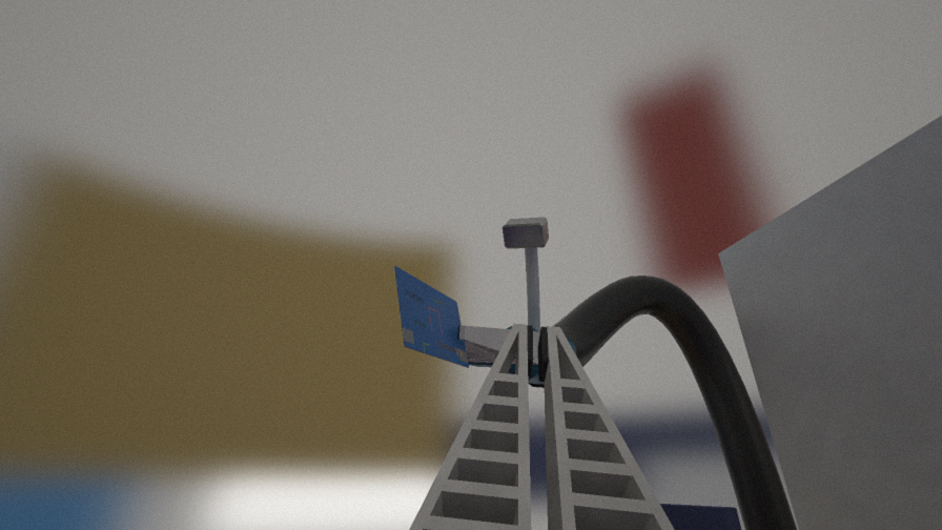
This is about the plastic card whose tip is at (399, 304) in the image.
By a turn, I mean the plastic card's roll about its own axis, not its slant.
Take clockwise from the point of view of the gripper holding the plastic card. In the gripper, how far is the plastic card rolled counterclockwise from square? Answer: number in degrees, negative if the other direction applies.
-18
